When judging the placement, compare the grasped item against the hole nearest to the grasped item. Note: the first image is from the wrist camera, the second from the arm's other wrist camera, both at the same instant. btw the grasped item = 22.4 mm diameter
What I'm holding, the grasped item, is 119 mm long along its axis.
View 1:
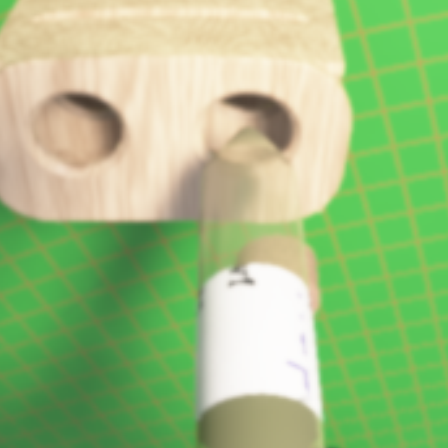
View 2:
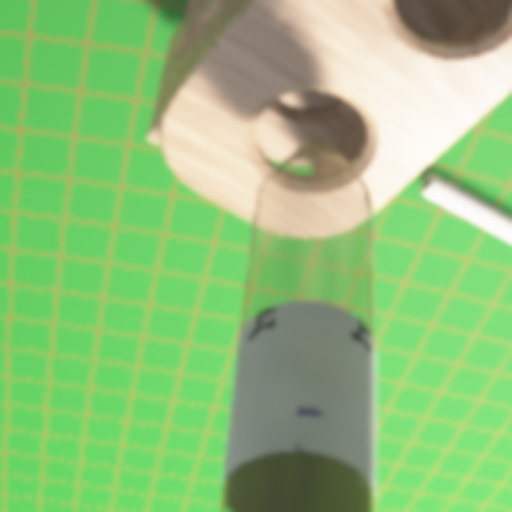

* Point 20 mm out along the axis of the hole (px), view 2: [313, 197]
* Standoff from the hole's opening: 0.0012 m
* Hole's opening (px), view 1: [247, 136]
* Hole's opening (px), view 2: [312, 142]
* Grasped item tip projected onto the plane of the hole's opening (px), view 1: [247, 132]
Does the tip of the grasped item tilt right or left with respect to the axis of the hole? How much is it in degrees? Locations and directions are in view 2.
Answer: Right, 2 degrees
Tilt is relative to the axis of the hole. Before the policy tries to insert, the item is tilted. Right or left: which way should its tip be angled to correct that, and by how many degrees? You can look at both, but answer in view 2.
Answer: Left, 2 degrees
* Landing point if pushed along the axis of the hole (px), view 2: [316, 144]
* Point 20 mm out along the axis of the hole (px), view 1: [246, 181]
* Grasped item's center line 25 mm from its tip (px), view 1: [249, 195]
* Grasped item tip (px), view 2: [317, 147]
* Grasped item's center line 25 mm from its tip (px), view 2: [313, 219]
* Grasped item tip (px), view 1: [247, 135]
